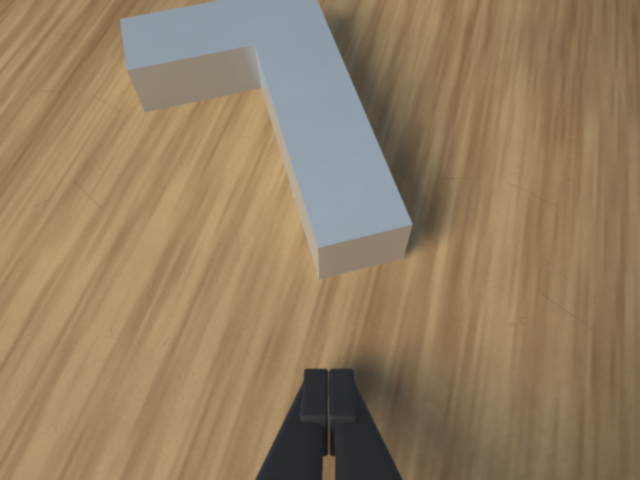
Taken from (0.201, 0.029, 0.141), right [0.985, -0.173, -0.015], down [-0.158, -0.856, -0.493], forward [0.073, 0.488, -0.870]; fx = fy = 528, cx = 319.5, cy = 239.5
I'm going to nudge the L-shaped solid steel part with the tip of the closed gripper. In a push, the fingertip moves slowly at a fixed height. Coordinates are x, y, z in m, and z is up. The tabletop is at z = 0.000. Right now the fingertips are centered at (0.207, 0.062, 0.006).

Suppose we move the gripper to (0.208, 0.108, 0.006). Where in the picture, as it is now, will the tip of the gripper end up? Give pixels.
(303, 231)

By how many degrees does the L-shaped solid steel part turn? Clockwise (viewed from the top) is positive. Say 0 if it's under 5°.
0
